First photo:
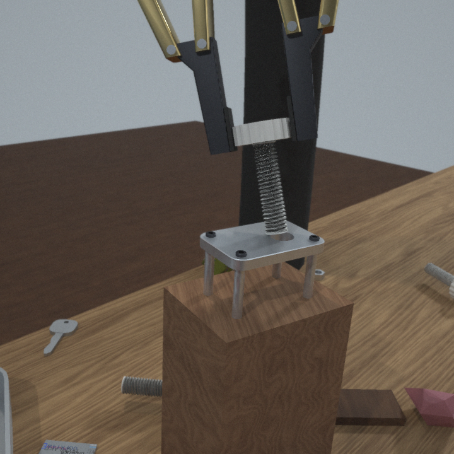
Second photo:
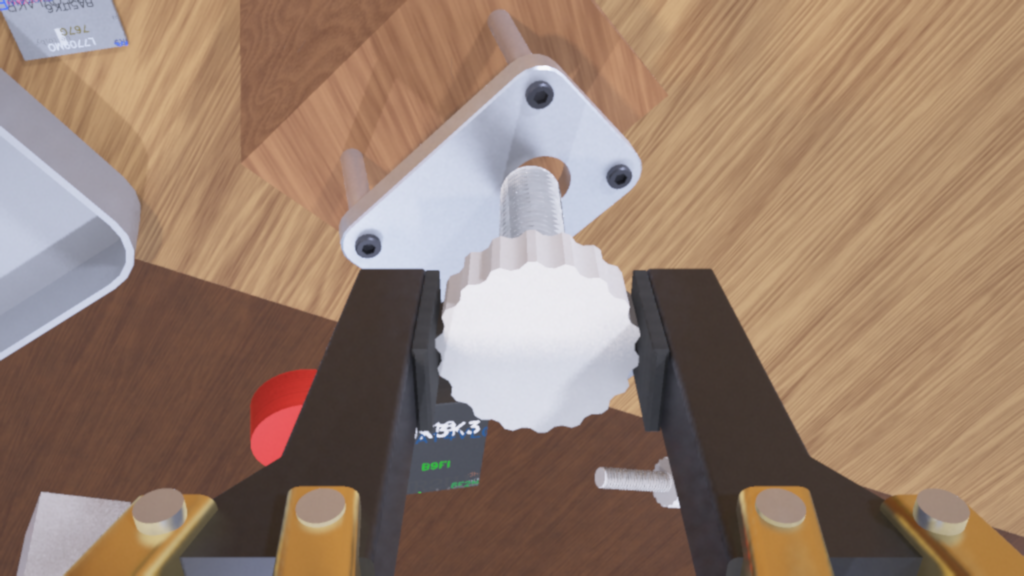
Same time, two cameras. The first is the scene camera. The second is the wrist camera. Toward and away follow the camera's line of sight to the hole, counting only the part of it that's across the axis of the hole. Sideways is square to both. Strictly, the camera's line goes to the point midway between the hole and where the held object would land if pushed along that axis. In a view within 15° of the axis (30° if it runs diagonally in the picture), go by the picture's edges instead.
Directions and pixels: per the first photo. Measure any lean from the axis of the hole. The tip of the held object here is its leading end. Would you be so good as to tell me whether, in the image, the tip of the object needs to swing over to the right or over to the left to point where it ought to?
It needs to swing 14° over to the left.
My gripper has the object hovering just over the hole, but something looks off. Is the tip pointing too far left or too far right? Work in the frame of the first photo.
Too far right.
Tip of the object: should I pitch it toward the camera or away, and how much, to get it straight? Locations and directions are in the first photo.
Away, 12°
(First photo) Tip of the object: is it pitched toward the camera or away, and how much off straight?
Toward, 12°
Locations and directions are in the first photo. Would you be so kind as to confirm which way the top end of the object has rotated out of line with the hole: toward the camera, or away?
Away
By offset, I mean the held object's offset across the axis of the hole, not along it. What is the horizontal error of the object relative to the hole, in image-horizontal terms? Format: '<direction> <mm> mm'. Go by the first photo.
left 2.5 mm
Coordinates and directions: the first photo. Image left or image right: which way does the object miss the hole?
Image left
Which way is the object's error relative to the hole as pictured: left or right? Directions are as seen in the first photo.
Left
